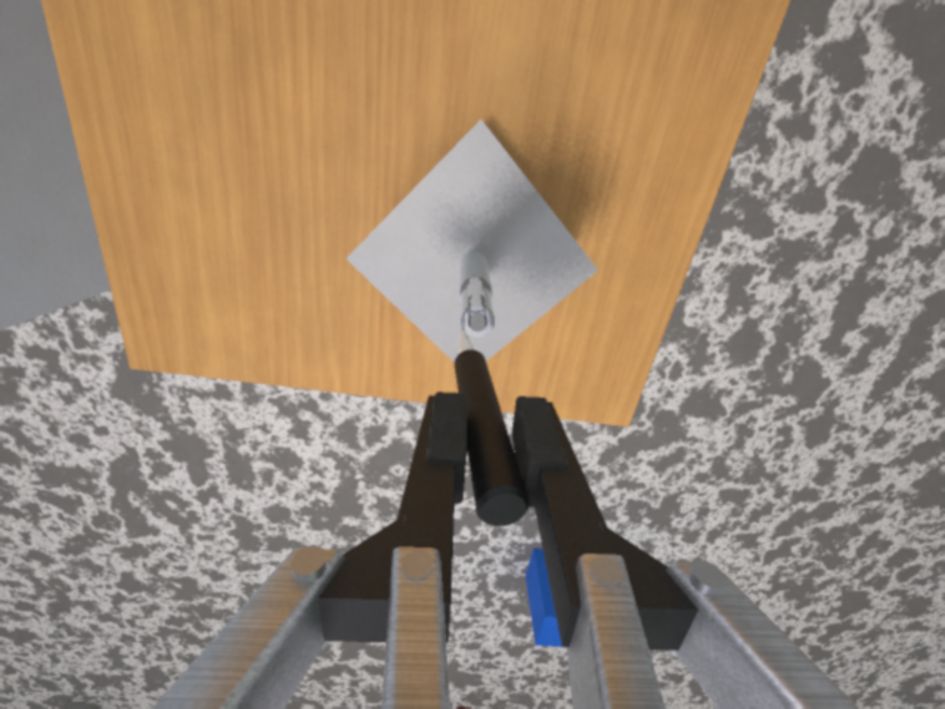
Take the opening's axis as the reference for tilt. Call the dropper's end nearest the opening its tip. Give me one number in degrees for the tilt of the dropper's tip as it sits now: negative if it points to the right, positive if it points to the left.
+5°

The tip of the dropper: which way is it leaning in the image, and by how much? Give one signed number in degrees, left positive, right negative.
5°

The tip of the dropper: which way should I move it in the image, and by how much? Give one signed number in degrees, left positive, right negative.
-5°

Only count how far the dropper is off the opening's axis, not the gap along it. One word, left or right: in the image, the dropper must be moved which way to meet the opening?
right

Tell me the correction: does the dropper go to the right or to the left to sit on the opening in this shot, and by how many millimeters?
To the right, 7 millimeters
